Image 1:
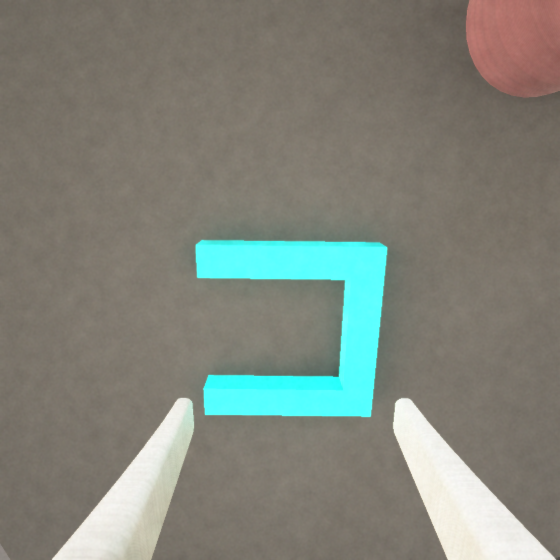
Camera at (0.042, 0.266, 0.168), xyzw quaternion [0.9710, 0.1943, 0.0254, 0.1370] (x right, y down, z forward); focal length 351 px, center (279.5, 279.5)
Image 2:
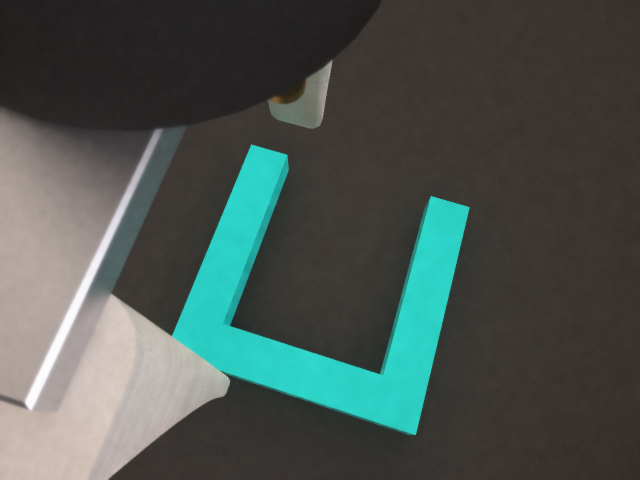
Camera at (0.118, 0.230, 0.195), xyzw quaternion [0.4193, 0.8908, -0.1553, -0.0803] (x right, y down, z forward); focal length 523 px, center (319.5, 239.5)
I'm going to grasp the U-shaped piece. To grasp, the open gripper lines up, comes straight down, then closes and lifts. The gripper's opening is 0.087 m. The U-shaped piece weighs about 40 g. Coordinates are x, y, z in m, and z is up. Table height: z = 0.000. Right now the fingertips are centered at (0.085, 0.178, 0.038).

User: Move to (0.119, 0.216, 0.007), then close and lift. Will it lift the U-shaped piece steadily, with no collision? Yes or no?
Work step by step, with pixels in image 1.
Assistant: Open fingertips: (298, 336) and (472, 336)
Their height above the table: 0.007 m
Way in: clear.
The fingers overlap it by 0.006 m from their tips.
Width at the pads: 0.014 m
Once gripped, the pads press on it head-on.
Weight: about 40 g
Center of mass: (307, 331), 0.027 m horizontally from the middle of where it's gripped
The pads can hold that.
Answer: Yes
